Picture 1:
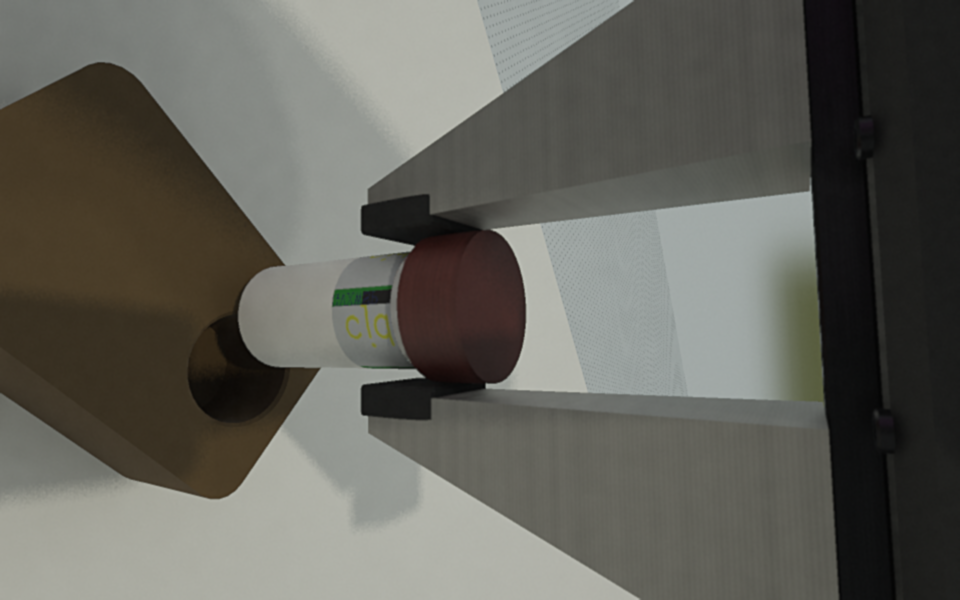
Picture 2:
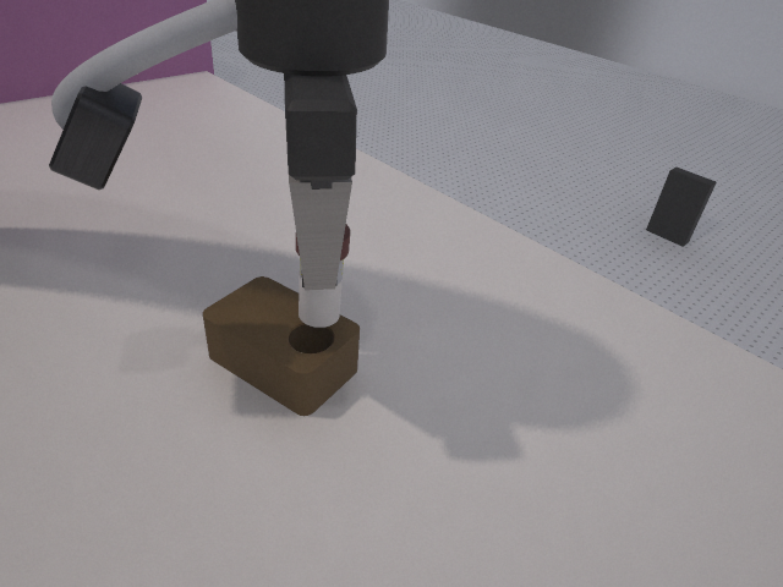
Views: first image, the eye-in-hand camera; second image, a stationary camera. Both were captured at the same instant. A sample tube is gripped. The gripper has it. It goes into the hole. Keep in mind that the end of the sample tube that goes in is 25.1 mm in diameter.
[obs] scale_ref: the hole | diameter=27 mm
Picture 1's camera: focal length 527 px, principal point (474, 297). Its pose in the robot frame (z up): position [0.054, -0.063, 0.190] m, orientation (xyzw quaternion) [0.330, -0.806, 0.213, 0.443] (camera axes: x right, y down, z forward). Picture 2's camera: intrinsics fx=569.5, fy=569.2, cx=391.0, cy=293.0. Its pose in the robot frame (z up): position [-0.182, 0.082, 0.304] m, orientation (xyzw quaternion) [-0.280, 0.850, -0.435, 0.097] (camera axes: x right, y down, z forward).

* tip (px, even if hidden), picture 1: (279, 316)
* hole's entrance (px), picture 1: (242, 367)
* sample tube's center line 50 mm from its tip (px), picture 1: (447, 308)
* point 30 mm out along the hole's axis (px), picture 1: (328, 370)
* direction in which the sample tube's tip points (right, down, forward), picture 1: [-0.87, 0.05, 0.49]
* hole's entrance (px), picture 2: (310, 337)
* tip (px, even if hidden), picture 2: (319, 315)
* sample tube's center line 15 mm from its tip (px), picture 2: (320, 296)
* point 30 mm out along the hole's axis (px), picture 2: (310, 298)
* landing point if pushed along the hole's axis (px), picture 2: (319, 323)
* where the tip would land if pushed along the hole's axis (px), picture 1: (263, 317)
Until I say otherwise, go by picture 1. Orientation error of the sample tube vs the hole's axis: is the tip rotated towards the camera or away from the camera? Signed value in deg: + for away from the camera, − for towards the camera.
-2
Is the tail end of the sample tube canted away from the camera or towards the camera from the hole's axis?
away
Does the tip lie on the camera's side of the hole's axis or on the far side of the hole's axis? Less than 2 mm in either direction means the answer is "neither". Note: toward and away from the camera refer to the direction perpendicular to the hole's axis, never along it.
far side
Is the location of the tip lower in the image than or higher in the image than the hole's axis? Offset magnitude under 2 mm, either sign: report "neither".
higher
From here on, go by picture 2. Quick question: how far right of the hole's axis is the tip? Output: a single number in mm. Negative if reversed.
5
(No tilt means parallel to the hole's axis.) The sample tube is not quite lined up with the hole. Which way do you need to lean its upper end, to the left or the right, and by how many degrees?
To the left, 2°
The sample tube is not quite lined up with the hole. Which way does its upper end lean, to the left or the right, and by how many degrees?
To the right, 2°
